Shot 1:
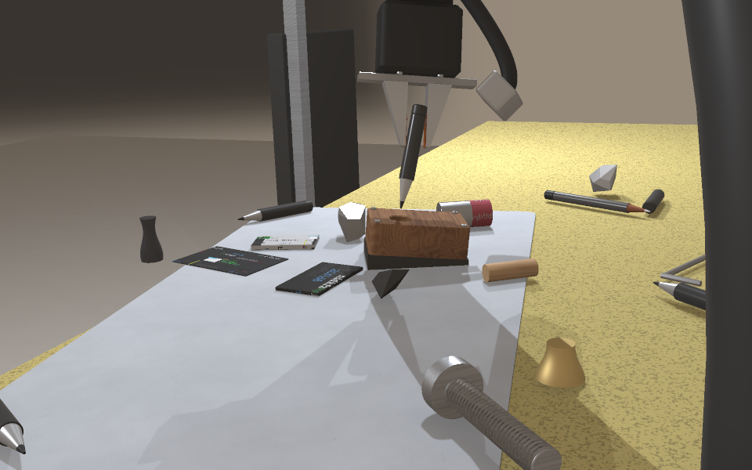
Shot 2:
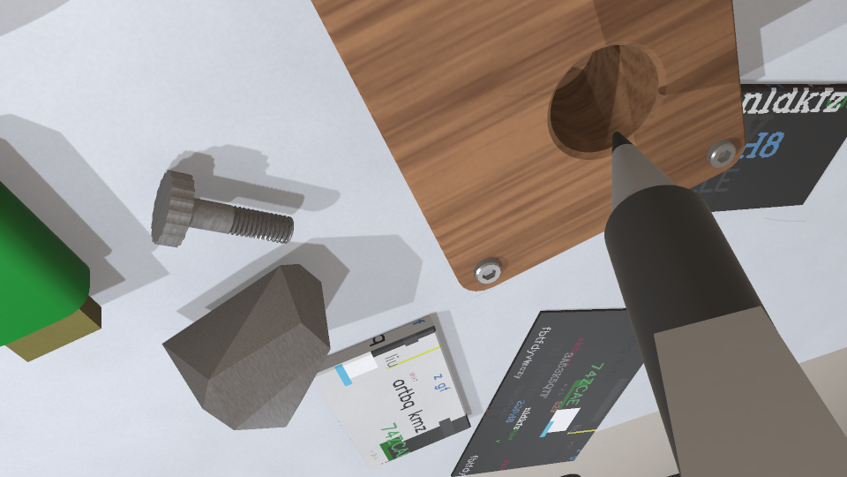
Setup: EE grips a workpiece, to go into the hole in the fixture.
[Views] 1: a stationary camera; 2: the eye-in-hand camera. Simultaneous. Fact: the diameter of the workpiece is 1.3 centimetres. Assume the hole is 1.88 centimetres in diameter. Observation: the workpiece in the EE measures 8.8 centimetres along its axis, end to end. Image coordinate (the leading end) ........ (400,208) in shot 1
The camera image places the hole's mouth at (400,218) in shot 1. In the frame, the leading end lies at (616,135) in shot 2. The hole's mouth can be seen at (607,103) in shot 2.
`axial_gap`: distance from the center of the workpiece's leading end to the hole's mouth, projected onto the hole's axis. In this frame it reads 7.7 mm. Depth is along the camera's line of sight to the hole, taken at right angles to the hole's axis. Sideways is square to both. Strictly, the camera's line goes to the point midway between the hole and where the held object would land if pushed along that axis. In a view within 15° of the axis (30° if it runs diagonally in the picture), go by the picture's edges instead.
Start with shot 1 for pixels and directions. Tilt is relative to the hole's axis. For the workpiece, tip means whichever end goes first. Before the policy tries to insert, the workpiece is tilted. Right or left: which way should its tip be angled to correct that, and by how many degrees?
Right, 6 degrees

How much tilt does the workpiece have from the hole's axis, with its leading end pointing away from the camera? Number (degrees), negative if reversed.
-15

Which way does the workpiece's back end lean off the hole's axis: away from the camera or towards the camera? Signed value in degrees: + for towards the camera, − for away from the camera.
-15

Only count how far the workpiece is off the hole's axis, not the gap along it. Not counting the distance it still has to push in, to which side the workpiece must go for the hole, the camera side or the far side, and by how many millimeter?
To the camera side, 2.4 mm.

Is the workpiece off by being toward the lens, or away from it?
Away from the lens, 2.4 mm.
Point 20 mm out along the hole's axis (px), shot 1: (402,194)
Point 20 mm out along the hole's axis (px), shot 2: (674,168)
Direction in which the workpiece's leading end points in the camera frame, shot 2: [0.01, -0.59, 0.81]
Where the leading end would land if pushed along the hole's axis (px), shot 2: (593,112)
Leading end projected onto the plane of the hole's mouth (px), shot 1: (400,217)

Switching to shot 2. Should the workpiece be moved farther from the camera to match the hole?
Yes
